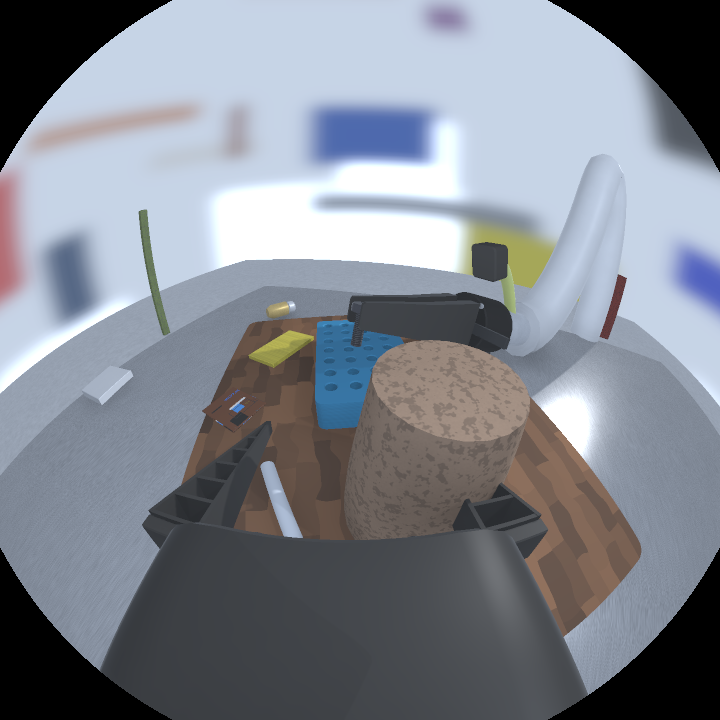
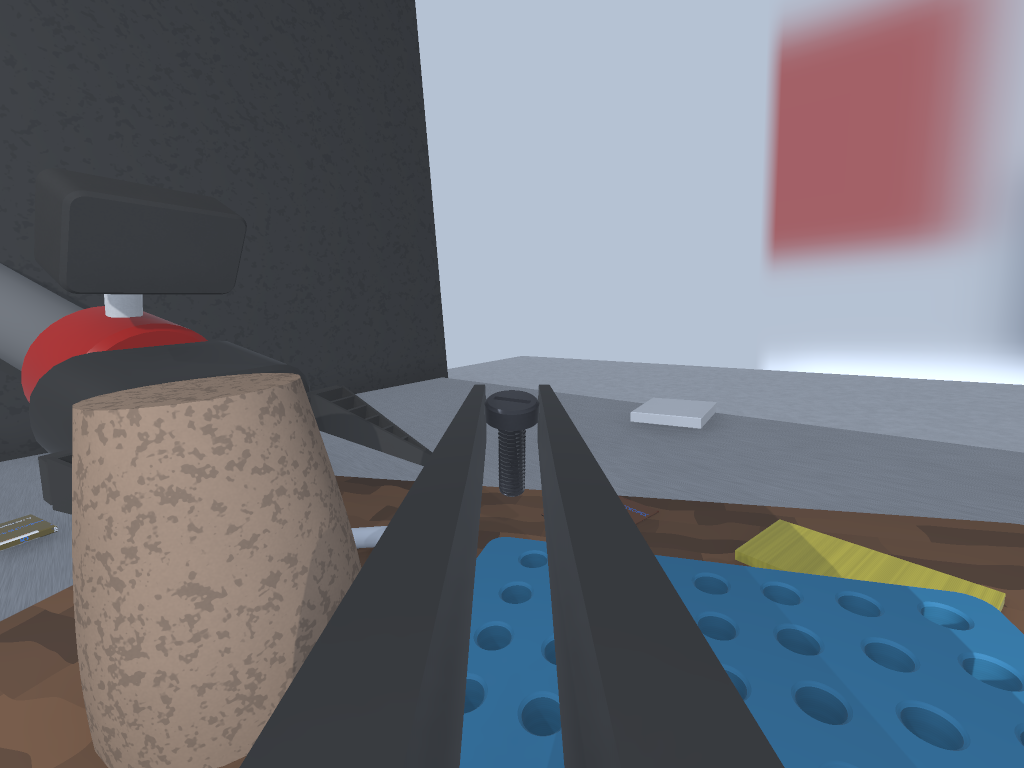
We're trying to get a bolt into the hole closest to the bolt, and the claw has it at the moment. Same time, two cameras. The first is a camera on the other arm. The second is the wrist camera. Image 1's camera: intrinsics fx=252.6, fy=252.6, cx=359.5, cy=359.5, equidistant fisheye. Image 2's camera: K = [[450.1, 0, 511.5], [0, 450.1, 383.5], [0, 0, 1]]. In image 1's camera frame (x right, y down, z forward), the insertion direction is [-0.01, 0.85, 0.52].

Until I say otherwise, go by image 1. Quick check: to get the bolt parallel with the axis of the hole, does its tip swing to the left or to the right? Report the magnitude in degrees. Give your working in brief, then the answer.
Tip at [355, 345]
10 mm back along its center line: [358, 331]
If it were straight, that would be at [356, 332]
The difference has a component of 2.4 px to the right
At about 1.46 px/mm, that's 2.4 / 1.46 = 1.6 mm
Its rear end leans asin(1.6 / 10) = 9° that way, so its tip points to the left
=> 9 degrees right
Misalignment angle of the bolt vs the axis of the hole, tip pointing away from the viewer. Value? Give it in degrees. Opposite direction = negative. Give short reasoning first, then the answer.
If it were straight, the bolt would be seen about 62° from end-on
It's seen about 71° from end-on
Its rear end leans 71 - 62 = 9° away from the viewer, so its tip points toward the viewer
=> -9
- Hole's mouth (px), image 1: [356, 384]
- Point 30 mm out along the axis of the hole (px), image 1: [356, 350]
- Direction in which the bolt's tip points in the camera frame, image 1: [-0.18, 0.91, 0.38]
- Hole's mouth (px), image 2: [516, 592]
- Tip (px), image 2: [511, 489]
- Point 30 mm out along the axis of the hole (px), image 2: [510, 502]
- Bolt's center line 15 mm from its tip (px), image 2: [511, 446]
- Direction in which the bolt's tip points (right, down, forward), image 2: [0.00, 0.92, 0.39]
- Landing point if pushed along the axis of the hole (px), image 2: [518, 592]
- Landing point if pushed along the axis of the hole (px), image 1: [355, 384]
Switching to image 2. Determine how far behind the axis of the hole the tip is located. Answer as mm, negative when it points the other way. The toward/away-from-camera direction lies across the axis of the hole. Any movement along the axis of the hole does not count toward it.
0.0
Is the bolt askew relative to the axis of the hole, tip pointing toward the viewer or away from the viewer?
Away
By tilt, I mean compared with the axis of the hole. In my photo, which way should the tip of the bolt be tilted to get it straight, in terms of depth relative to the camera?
Toward the camera
